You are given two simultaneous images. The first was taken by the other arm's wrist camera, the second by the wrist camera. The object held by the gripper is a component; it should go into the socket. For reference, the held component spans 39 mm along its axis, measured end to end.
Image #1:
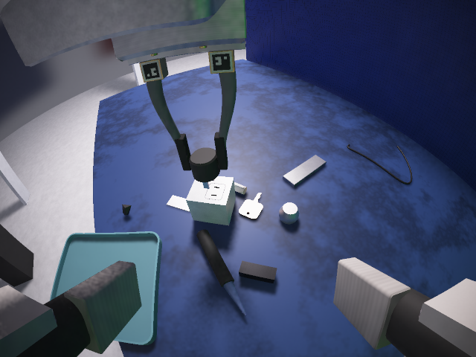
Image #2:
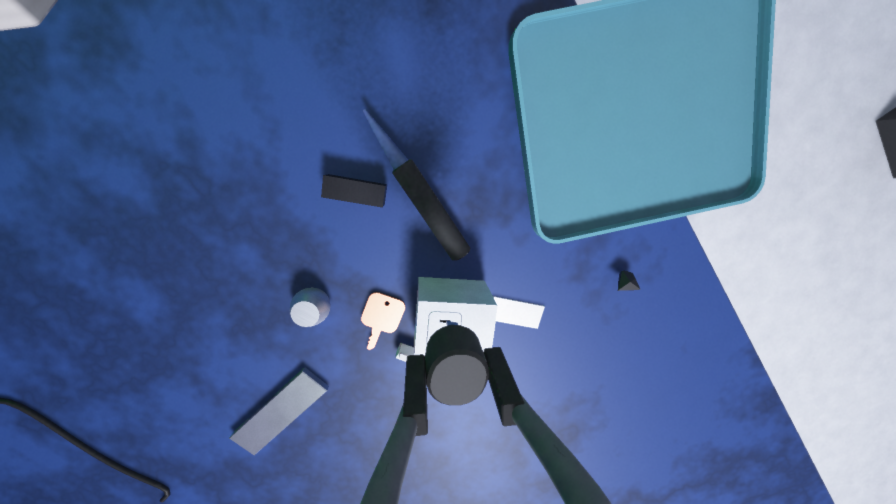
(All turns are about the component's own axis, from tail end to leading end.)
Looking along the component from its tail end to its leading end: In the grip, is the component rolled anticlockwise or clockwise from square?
Clockwise
